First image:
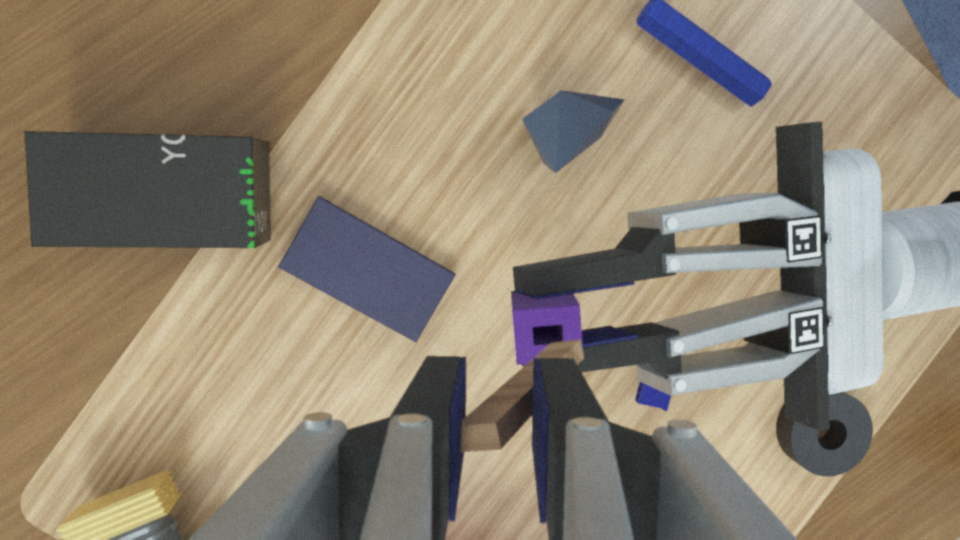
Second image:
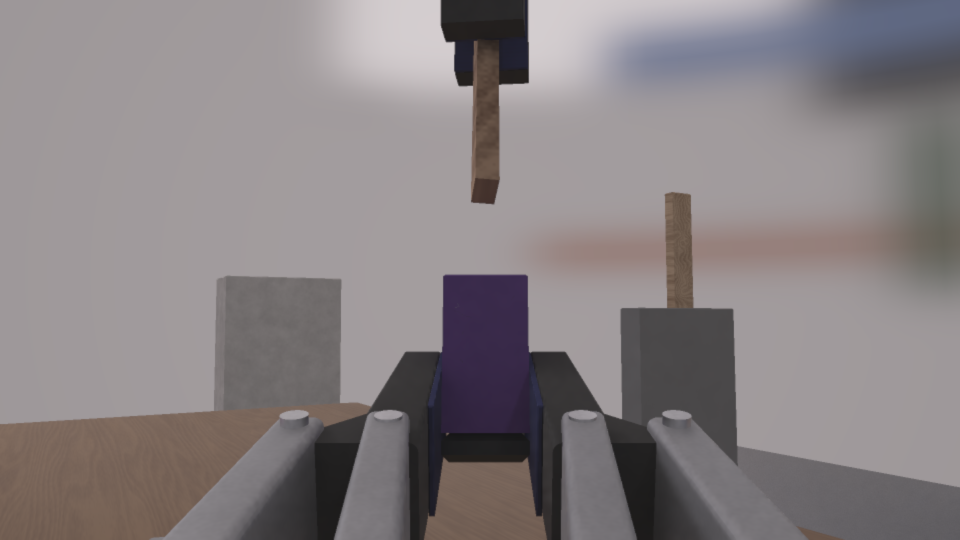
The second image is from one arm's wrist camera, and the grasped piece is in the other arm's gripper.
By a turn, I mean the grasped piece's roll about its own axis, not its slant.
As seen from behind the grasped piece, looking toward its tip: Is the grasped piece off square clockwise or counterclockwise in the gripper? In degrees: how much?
13 deg counterclockwise

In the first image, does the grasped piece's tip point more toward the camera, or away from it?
Away
